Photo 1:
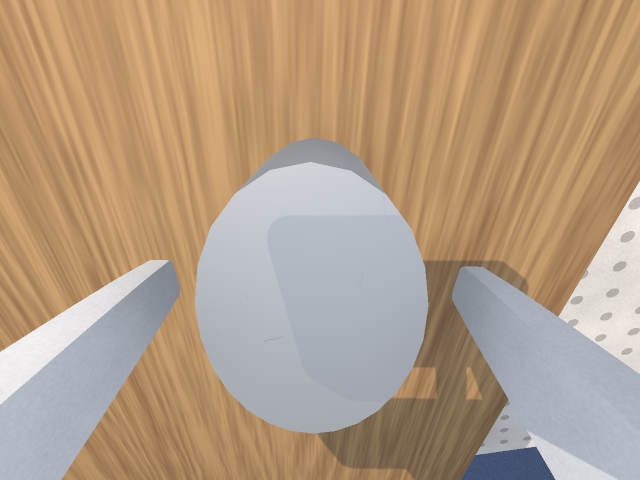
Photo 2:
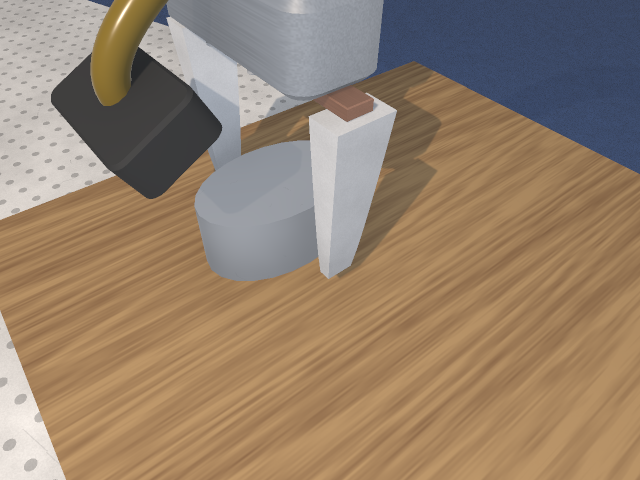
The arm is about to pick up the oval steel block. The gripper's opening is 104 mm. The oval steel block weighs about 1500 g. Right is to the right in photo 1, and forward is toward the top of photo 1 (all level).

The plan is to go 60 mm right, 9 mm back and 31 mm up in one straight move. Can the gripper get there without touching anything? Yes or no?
No
